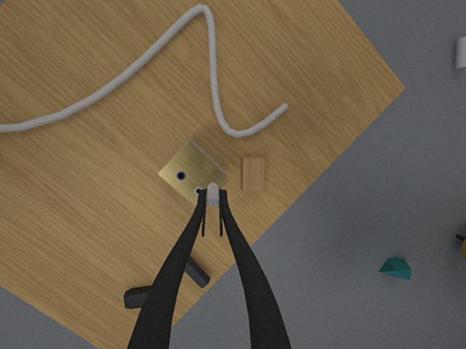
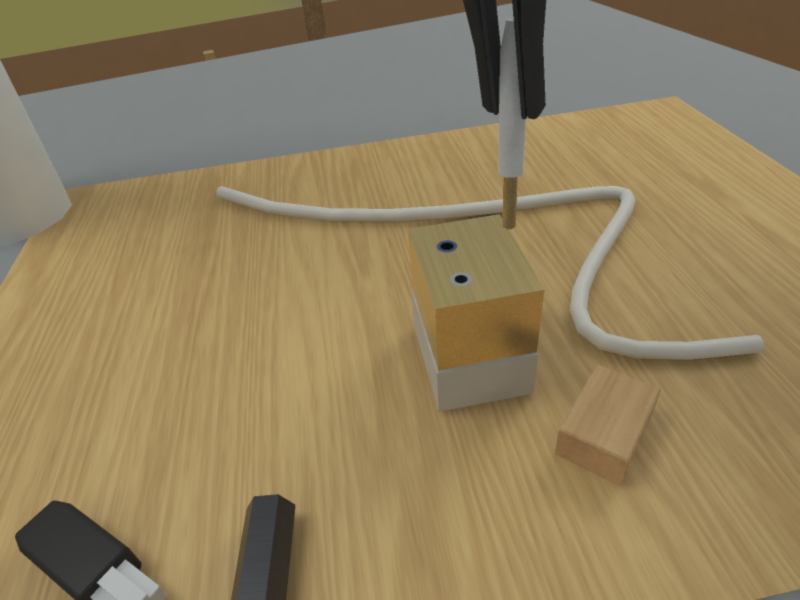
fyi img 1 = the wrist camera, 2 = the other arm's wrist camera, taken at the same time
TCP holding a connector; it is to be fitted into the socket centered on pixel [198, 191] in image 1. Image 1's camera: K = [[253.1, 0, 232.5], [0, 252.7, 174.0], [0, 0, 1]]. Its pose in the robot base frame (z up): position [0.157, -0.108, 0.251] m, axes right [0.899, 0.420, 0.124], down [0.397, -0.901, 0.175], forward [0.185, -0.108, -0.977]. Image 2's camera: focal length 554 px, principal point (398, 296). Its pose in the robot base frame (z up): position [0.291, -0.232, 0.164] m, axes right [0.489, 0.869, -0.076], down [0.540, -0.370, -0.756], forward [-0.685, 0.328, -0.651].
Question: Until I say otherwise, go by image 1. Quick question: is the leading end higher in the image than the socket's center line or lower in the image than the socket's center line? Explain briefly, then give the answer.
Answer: Leading end at (212, 183), socket at (198, 191)
Gap along the axis ≈ 17.6 mm
Pushed straight in, it lands at (211, 178)
Its miss has a component of 12.0 px toward the top of the picture
Scale that way ≈ 1.21 px/mm
Offset = 12.0 / 1.21 = 9.9 mm
Answer: Higher
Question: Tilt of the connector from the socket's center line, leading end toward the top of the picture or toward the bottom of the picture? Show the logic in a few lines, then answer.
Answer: Leading end at (212, 183)
50 mm back along its center line: (212, 199)
If it were straight, that would be at (217, 202)
The difference has a component of 3.6 px toward the top of the picture
At about 1.77 px/mm, that's 3.6 / 1.77 = 2.0 mm
Its tail end leans asin(2.0 / 50) = 2° that way, so its leading end points toward the bottom of the picture
Answer: Down
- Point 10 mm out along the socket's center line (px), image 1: (198, 194)
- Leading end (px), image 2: (508, 227)
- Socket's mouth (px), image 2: (461, 279)
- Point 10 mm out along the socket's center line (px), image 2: (460, 254)
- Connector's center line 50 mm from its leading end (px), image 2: (514, 51)
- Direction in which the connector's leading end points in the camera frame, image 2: [0.09, 0.79, 0.60]
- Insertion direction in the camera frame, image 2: [0.08, 0.76, 0.65]
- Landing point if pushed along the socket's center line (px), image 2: (506, 273)
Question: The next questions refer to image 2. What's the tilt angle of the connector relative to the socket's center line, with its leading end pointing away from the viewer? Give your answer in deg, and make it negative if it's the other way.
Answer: -3
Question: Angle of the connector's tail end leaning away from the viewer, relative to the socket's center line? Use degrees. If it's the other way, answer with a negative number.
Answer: 3
